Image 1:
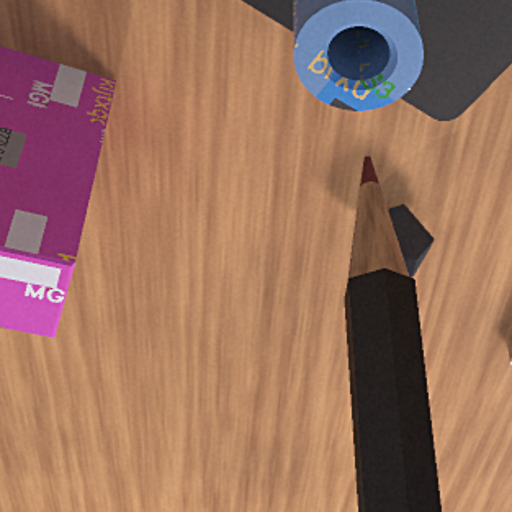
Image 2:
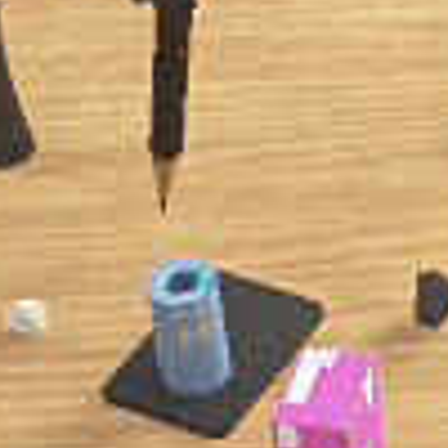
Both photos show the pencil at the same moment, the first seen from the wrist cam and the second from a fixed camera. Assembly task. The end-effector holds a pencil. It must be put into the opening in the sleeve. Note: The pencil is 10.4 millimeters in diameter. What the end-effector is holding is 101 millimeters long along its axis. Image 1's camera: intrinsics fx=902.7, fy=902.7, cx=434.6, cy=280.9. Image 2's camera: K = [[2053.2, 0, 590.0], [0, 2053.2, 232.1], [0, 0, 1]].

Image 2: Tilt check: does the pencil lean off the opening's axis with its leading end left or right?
left
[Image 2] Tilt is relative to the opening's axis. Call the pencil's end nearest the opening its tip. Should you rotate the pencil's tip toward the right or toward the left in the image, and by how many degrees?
Toward the right, 10.4°
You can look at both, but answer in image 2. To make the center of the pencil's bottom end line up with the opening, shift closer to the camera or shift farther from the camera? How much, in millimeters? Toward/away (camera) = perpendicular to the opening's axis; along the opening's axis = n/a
0.1 mm farther
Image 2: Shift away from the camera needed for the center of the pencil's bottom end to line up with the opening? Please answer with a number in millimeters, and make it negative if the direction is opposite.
0.1
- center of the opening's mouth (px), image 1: (359, 58)
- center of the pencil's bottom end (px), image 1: (367, 158)
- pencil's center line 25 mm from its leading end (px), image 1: (380, 300)
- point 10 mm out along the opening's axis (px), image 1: (362, 92)
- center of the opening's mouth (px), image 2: (180, 280)
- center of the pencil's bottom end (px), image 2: (162, 211)
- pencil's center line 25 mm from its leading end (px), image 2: (166, 146)
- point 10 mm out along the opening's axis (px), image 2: (176, 257)
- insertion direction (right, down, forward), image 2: [0.00, 0.76, 0.65]
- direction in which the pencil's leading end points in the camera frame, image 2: [-0.17, 0.78, 0.60]
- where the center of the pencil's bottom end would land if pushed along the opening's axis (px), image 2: (174, 281)
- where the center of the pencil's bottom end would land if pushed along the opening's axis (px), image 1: (358, 49)
